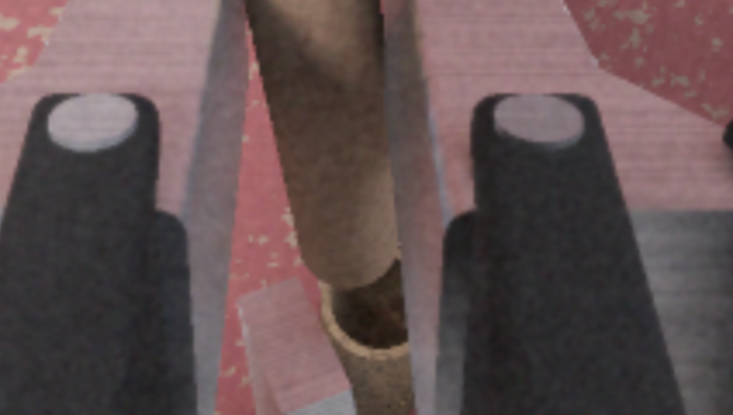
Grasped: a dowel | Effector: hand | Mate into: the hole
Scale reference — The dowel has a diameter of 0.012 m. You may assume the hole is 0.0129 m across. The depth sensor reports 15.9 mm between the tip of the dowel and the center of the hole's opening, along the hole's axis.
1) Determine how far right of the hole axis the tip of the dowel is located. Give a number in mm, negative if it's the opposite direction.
-4.3

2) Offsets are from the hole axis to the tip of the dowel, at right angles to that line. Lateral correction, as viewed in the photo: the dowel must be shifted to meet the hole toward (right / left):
Right

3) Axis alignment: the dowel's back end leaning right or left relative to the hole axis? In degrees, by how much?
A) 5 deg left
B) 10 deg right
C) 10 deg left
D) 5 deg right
A

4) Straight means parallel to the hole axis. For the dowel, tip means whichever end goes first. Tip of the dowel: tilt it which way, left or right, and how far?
5° to the left
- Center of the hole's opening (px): (379, 300)
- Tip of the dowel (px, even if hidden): (349, 246)
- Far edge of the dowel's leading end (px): (351, 214)
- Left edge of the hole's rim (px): (330, 295)
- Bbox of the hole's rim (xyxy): [330, 254, 427, 349]
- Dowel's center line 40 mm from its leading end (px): (322, 64)
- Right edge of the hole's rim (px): (427, 305)
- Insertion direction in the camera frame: [0.00, 0.65, 0.76]
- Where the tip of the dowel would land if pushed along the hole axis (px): (346, 298)
